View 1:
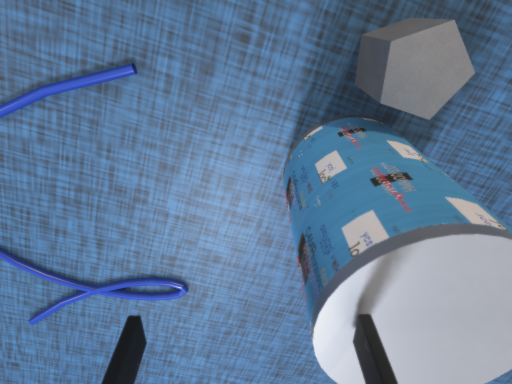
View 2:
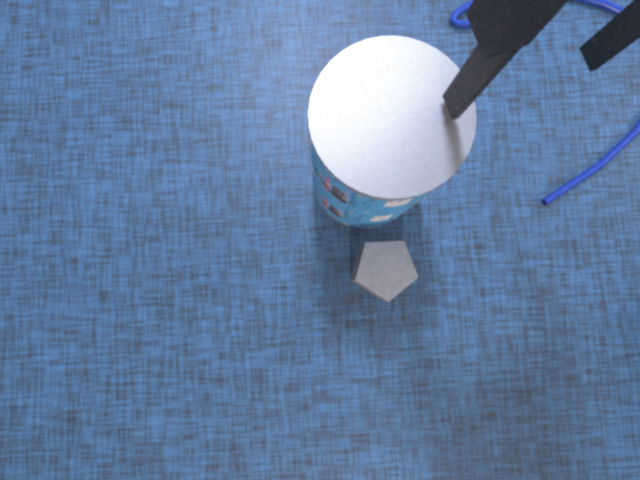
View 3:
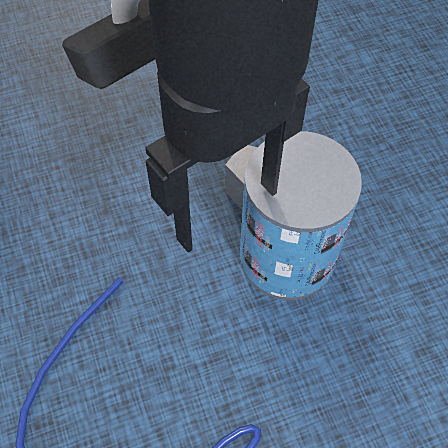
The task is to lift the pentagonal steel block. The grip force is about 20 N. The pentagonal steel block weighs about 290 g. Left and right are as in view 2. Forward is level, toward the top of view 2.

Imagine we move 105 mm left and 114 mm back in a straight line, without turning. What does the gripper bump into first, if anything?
Nothing
